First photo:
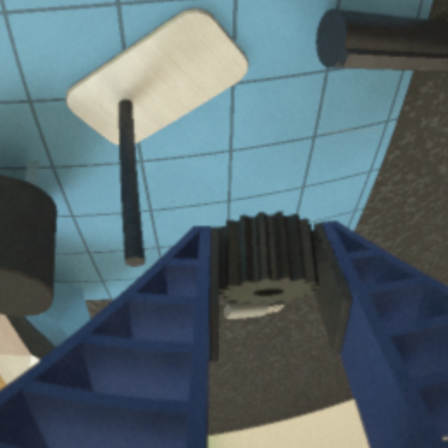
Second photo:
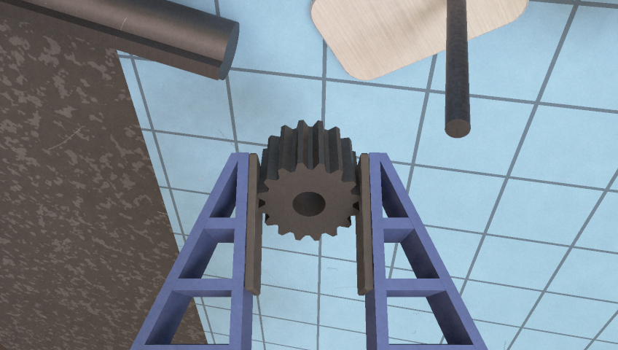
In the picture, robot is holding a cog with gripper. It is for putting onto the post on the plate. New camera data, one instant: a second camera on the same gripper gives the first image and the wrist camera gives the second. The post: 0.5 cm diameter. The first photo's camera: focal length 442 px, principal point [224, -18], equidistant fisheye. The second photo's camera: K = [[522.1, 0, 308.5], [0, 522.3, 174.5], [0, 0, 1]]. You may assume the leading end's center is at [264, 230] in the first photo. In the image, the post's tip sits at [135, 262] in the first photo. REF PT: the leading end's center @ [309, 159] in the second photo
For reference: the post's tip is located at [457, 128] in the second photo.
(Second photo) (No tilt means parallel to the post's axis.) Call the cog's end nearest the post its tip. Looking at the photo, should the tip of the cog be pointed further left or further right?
It should be pointed further right.
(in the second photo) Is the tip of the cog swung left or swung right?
It's swung left.
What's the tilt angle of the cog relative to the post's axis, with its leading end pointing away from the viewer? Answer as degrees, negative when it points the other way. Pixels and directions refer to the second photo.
8
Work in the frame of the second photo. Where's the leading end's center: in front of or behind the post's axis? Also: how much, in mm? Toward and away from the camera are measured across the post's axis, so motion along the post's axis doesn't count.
11.9 mm behind
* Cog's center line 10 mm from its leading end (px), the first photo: [267, 271]
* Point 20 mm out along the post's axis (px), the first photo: [143, 337]
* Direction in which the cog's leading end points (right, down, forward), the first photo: [-0.01, -0.57, 0.82]
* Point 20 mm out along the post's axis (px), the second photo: [458, 203]
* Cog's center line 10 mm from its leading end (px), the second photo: [309, 188]
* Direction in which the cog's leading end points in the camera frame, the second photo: [0.00, -0.62, 0.78]
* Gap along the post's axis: 2.6 mm
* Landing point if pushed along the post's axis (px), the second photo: [311, 151]
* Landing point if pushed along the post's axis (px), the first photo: [261, 221]
